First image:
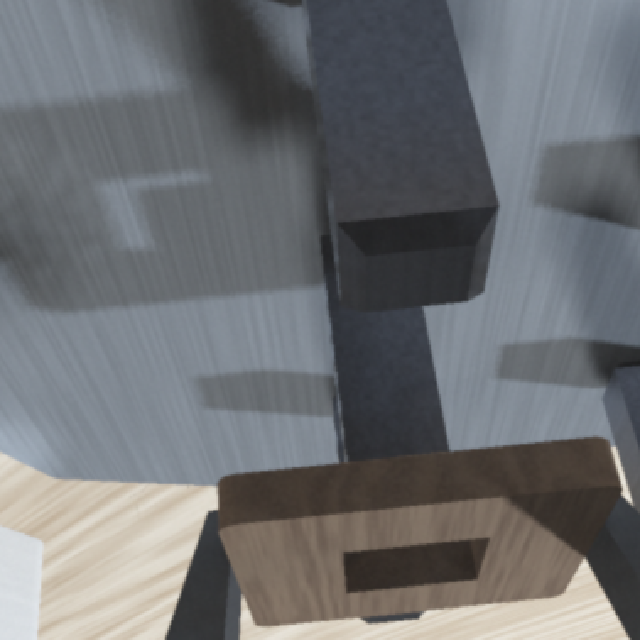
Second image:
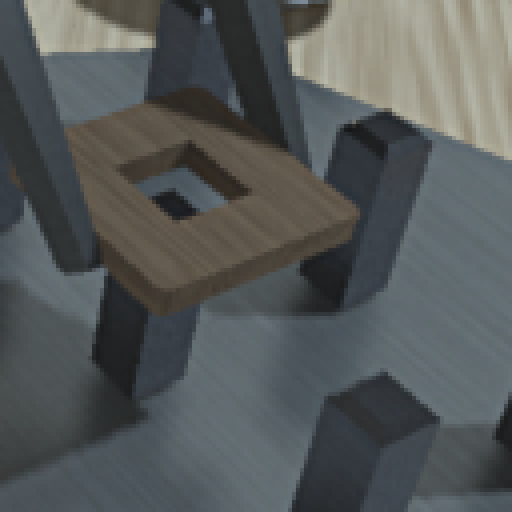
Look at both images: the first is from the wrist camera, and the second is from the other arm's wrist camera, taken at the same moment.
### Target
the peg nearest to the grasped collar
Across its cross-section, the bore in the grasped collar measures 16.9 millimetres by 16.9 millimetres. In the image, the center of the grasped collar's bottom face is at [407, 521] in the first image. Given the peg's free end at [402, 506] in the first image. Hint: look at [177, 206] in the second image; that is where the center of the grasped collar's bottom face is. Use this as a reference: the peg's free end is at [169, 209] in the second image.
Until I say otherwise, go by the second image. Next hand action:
It's lined up and straight, so push it straight on.
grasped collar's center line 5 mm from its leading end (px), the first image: [413, 561]
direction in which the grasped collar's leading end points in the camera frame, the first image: [-0.08, -0.81, 0.58]
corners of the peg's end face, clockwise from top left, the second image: [134, 203], [173, 188], [204, 215], [165, 230]
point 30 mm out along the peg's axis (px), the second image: [199, 60]
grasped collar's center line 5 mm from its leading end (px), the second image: [182, 182]
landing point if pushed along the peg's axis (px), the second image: [176, 212]
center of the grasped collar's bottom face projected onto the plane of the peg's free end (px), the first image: [405, 510]
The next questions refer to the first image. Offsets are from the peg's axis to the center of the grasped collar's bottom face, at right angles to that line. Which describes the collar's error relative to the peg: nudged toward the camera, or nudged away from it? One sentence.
It's nudged away from the camera.
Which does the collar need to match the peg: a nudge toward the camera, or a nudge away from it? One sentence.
It needs a nudge toward the camera.
